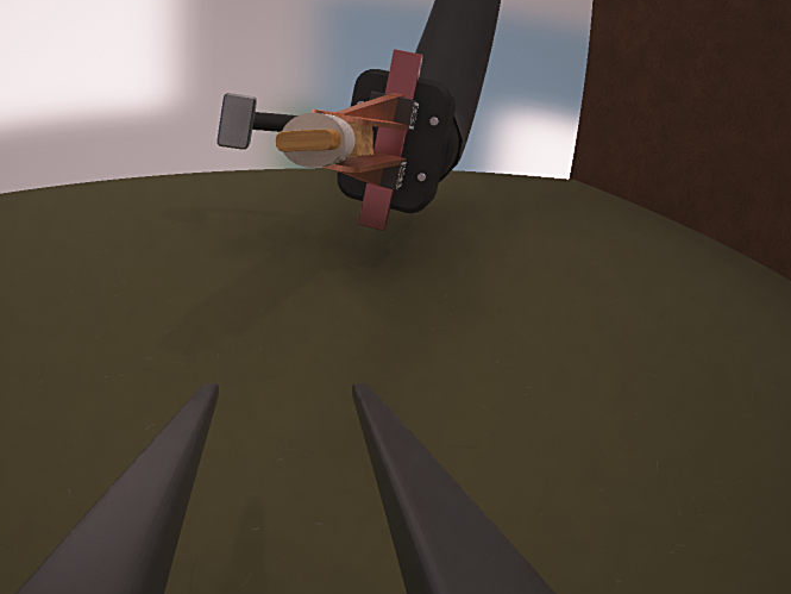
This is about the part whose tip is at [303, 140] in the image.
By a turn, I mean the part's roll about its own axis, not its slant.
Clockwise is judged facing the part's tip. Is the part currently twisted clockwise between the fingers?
No
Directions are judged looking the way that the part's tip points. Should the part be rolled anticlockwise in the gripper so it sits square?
Yes
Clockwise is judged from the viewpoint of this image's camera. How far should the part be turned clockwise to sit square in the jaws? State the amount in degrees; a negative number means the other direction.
13
